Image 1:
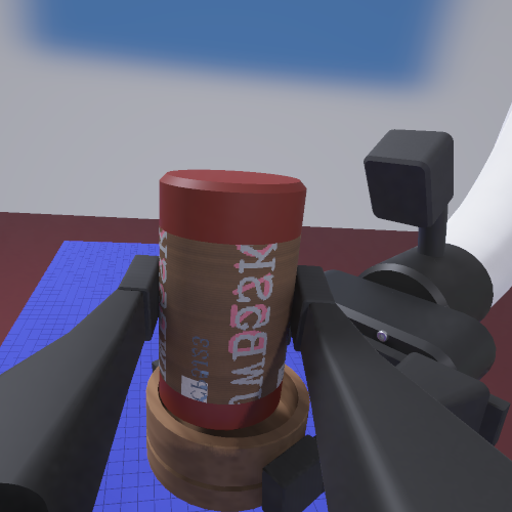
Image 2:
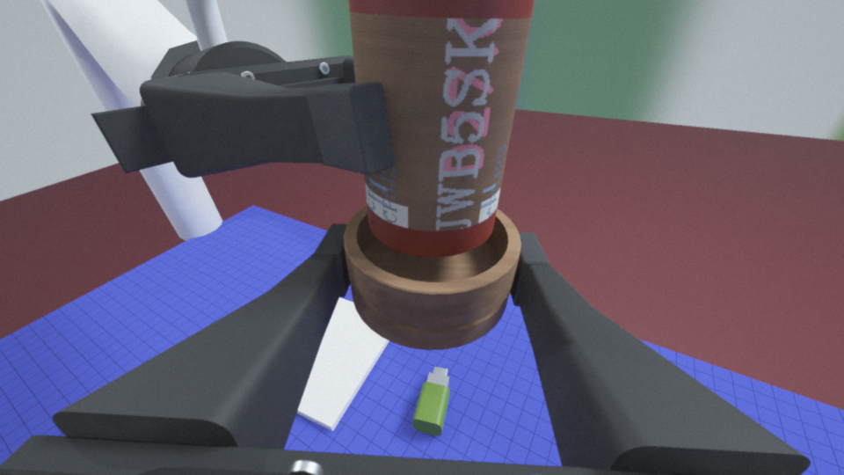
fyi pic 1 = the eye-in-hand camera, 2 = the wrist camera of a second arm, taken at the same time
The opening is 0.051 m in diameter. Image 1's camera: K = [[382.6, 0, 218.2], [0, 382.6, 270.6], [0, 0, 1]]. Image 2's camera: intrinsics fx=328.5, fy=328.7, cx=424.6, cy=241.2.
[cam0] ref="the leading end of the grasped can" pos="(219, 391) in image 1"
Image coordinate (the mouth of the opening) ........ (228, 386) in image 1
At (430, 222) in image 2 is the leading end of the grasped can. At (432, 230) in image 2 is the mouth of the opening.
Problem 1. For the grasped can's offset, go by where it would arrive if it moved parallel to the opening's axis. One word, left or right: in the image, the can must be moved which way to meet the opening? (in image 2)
right

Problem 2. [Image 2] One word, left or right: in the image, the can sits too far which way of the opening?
left

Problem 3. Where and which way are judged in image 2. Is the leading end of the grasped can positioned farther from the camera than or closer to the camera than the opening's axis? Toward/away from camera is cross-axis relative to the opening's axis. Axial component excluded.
Farther
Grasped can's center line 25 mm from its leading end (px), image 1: (223, 328)
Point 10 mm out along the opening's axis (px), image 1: (229, 362)
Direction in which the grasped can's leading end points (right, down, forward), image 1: [-0.05, 0.94, 0.33]
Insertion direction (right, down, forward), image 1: [-0.05, 0.94, 0.33]
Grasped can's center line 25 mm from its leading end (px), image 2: (433, 153)
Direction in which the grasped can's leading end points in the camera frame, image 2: [-0.03, 0.80, 0.60]
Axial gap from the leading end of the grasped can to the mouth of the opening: 0.2 mm
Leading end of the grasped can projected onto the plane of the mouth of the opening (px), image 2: (430, 222)
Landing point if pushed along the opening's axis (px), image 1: (219, 391)

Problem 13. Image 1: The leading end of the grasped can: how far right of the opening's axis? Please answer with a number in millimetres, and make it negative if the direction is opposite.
-2.9

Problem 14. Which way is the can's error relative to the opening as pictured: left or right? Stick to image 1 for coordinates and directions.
Left
